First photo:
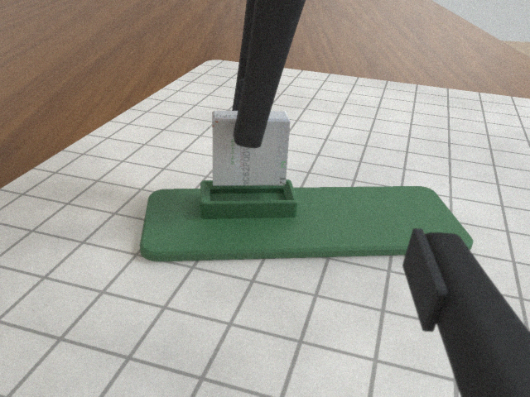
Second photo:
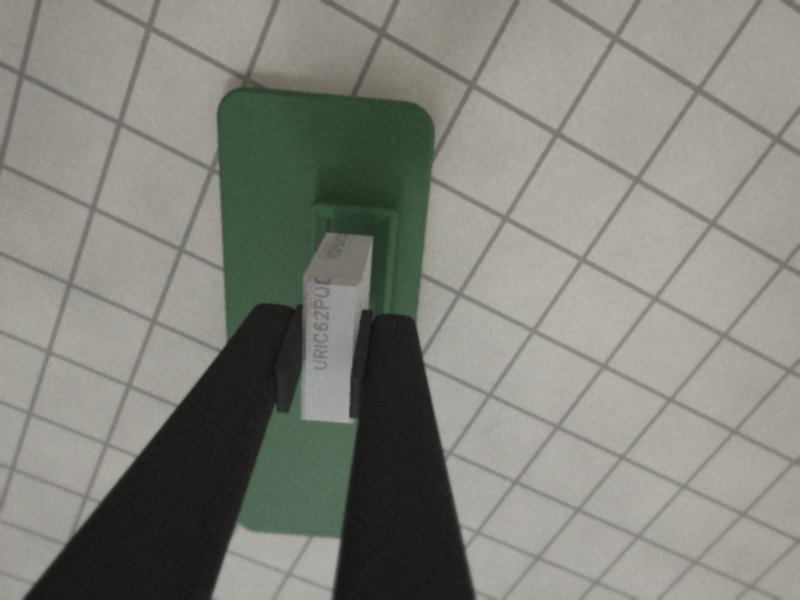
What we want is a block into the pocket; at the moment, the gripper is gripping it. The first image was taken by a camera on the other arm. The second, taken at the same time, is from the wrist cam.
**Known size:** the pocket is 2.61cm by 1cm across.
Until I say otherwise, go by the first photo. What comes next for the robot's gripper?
It's lined up and straight, so push it straight in.
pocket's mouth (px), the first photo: x=248, y=190
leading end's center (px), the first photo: x=248, y=181
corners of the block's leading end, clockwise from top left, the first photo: x=214, y=176, x=280, y=176, x=283, y=185, x=214, y=186
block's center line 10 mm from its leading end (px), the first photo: x=249, y=154
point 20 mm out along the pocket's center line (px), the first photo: x=249, y=136
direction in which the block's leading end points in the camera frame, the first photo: [-0.04, 0.87, 0.49]
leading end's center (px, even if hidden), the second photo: x=347, y=295
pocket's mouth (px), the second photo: x=349, y=287
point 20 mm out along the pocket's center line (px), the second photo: x=335, y=332
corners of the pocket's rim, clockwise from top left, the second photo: x=326, y=220, x=379, y=225, x=370, y=348, x=322, y=344
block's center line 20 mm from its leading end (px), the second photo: x=332, y=343
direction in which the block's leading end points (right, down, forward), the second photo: [0.01, -0.38, 0.92]
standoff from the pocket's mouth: 3.7 mm
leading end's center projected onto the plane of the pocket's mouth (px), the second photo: x=349, y=288
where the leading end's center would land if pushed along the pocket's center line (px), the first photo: x=248, y=190
